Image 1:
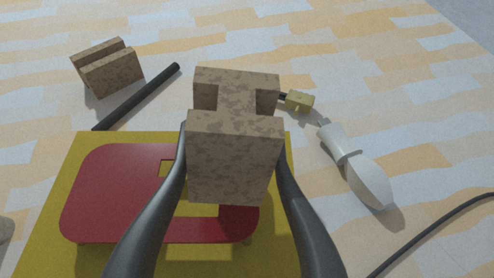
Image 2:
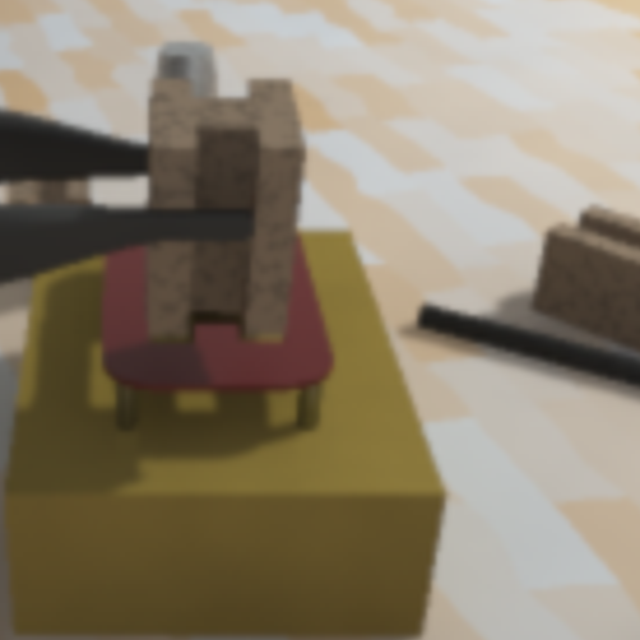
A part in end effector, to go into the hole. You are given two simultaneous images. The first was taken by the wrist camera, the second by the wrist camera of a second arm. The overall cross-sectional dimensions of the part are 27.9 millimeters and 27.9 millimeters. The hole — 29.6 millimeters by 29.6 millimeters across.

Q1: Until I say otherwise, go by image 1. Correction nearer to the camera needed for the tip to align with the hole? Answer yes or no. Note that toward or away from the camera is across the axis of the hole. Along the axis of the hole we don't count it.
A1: No

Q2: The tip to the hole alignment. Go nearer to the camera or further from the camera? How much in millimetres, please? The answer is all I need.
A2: 7 mm further

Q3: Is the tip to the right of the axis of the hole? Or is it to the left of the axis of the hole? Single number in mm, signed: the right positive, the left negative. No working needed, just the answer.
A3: 18

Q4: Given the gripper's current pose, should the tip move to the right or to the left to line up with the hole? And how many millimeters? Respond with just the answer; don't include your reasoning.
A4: 18 mm left

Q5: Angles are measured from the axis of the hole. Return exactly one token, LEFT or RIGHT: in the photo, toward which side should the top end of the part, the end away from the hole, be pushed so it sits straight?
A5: LEFT

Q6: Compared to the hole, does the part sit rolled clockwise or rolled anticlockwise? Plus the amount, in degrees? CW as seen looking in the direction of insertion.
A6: 0°
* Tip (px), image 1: (226, 173)
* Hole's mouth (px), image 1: (187, 185)
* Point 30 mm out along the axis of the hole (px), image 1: (174, 146)
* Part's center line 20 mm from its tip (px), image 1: (230, 144)
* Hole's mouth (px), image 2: (213, 309)
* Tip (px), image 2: (212, 295)
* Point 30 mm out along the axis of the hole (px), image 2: (218, 188)
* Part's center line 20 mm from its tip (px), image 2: (217, 214)
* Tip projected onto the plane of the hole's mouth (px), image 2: (210, 351)
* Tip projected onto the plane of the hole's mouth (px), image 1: (228, 189)

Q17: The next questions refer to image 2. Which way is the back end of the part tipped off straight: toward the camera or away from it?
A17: The back end is tipped toward the camera.
